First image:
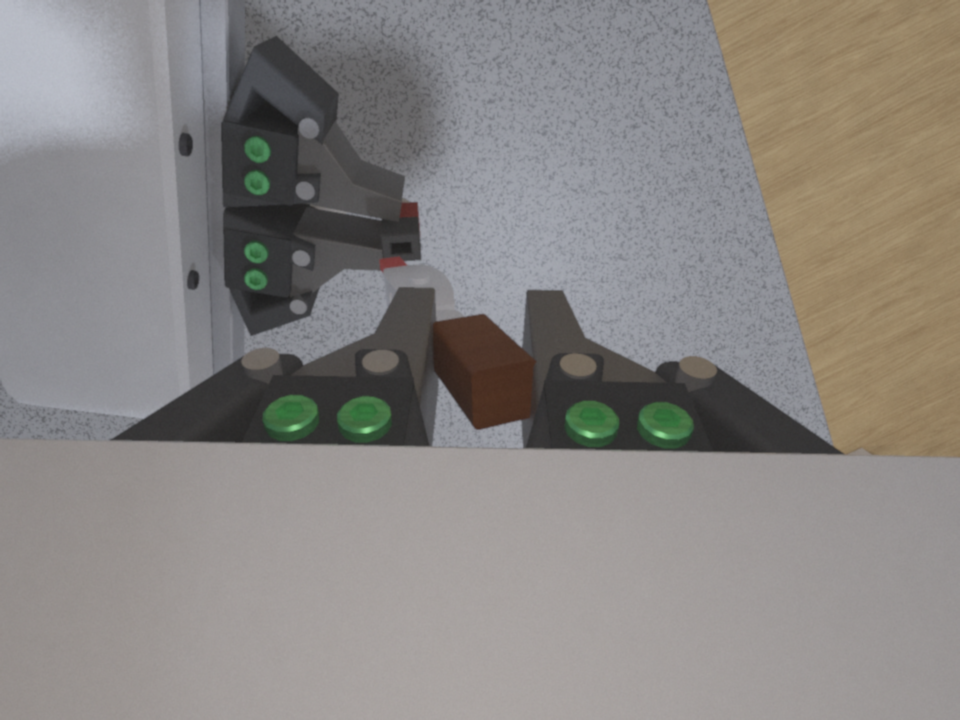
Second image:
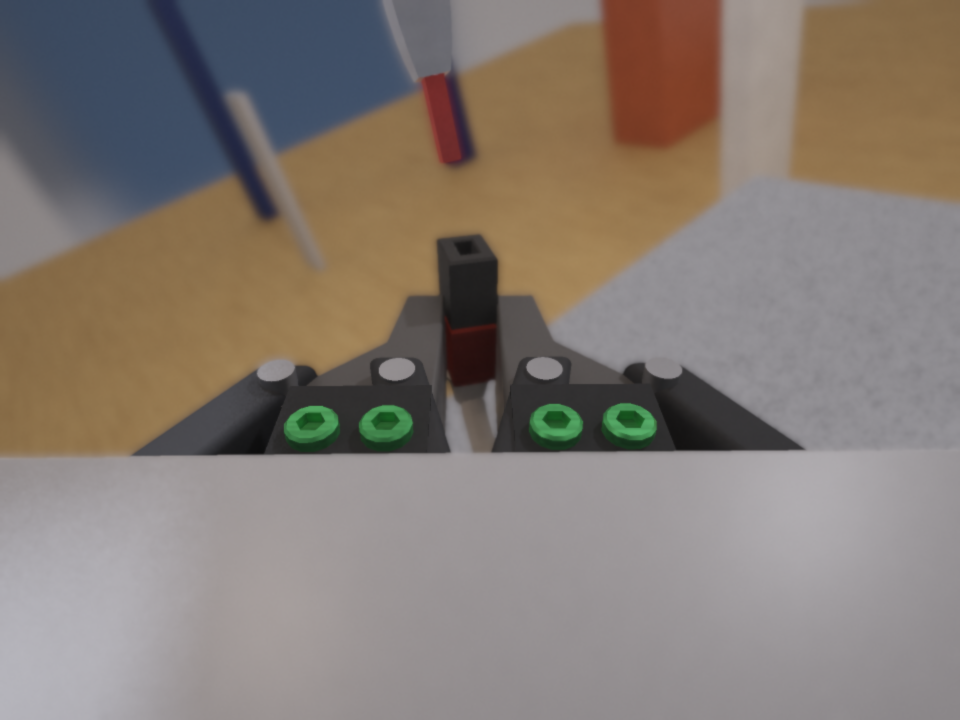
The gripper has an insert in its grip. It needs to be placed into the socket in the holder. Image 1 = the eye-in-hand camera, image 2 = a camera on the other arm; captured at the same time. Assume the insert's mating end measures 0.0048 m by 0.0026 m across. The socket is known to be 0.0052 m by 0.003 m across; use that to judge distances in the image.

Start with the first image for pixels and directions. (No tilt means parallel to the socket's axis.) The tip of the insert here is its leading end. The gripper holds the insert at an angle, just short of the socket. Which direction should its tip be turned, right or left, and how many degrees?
Right, 15 degrees
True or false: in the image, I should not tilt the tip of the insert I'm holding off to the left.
True
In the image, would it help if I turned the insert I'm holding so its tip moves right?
Yes
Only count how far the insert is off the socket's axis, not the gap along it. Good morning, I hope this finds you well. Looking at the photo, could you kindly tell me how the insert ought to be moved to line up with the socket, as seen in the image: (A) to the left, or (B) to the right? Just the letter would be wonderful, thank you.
B
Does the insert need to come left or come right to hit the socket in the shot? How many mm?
Right, 3 mm
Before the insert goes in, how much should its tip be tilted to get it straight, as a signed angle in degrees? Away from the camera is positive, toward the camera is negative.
-10°
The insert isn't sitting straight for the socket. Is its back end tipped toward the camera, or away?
Toward
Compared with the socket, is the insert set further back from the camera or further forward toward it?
Further forward
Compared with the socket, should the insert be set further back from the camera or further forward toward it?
Further back
